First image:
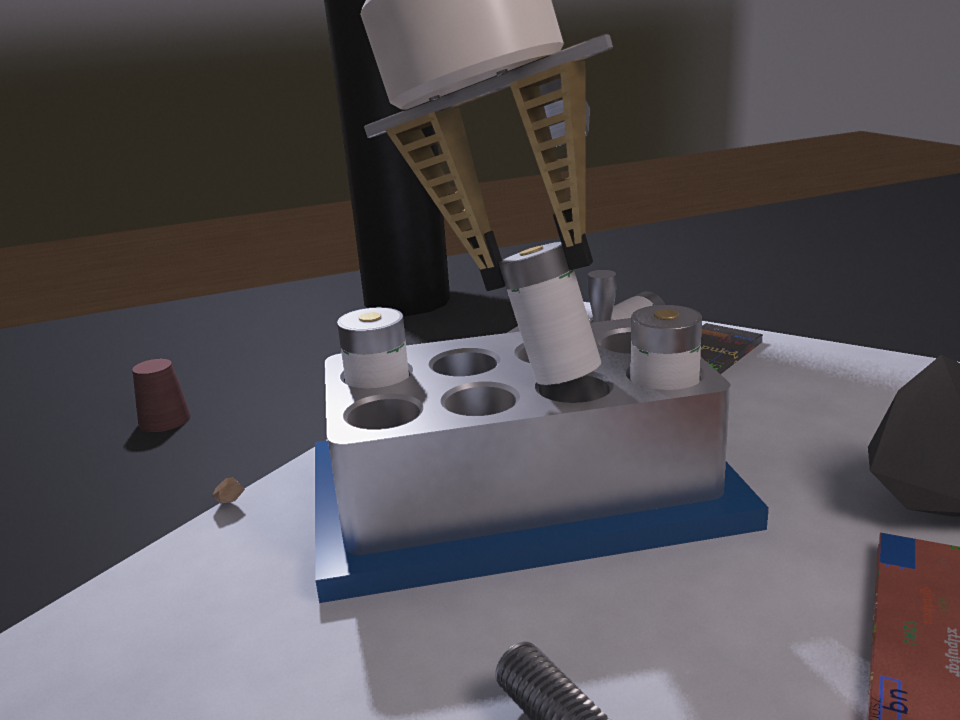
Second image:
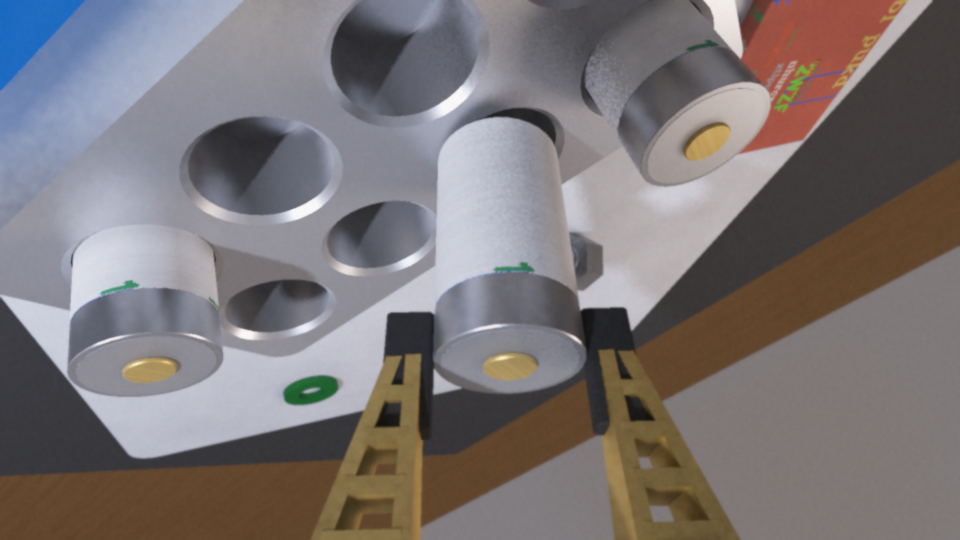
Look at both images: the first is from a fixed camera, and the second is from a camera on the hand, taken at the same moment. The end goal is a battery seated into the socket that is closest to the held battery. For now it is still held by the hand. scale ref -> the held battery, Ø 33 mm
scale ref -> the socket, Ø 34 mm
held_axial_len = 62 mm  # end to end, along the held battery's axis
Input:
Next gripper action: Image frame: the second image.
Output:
Tilt the battery's back end 15° to the right and 9° further from the camera, pivoting on its tip. Move the battery 2.2 mm to the right and 5.3 mm further from the camera. Then slide it straight in.
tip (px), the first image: [568, 372]
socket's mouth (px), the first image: [573, 385]
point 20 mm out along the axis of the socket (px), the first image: [573, 347]
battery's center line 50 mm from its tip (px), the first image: [538, 274]
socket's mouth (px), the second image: [503, 159]
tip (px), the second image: [497, 163]
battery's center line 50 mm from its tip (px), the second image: [507, 319]
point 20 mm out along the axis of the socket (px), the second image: [528, 211]
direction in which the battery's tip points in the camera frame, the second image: [-0.02, -0.81, 0.58]
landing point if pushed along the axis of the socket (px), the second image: [491, 151]
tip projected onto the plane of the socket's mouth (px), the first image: [568, 381]

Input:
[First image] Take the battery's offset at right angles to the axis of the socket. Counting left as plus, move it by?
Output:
-2.4 mm

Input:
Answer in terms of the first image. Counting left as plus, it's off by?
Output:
2.4 mm
